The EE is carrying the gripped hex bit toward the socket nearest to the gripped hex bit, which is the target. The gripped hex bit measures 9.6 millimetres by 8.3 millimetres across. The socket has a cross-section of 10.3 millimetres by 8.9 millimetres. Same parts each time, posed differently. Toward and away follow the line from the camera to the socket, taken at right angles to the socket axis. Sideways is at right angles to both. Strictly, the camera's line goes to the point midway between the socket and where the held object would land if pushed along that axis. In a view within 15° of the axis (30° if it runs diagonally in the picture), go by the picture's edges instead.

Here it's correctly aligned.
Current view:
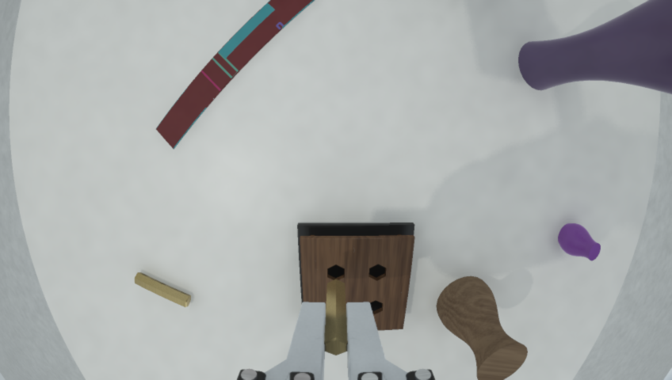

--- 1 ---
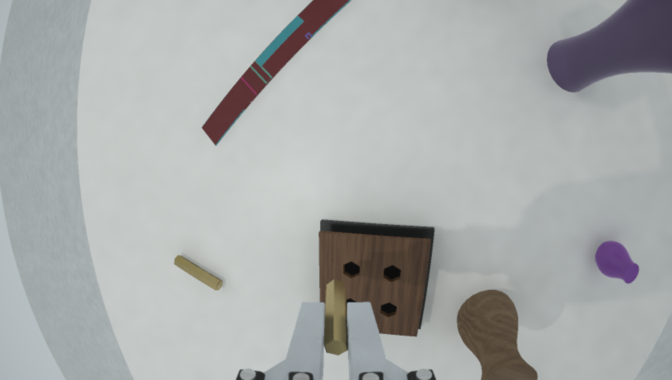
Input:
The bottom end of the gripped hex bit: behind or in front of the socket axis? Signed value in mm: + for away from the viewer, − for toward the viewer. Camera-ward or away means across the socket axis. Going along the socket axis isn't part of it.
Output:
1.8
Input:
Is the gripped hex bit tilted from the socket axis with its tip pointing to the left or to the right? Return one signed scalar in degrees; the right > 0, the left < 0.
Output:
-14

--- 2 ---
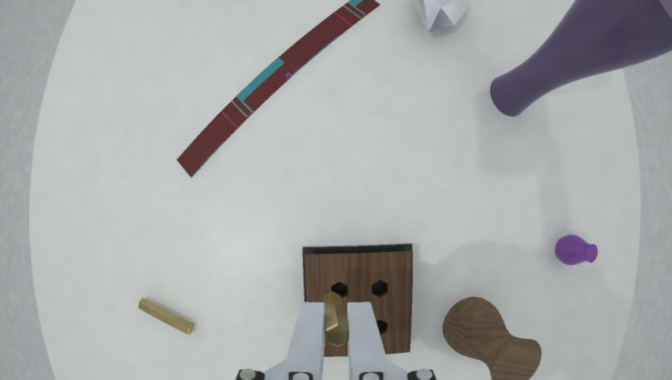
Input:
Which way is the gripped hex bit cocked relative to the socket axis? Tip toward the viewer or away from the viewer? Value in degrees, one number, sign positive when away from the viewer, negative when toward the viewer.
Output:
0
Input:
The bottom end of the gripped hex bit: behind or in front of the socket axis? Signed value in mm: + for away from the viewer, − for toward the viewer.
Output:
0.7
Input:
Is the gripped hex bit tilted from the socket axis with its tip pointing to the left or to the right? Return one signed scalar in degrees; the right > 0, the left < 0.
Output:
-4

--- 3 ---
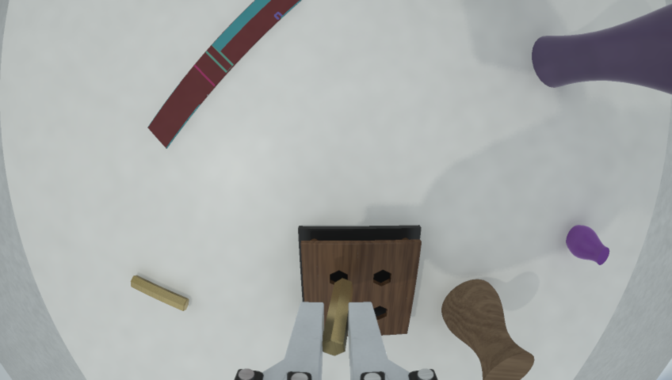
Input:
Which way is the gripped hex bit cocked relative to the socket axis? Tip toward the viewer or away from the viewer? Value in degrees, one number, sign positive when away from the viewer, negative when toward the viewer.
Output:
1
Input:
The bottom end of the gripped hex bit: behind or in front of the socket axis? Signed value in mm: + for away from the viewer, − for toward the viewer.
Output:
-0.1
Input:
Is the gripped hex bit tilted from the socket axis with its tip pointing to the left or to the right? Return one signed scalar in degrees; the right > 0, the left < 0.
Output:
7
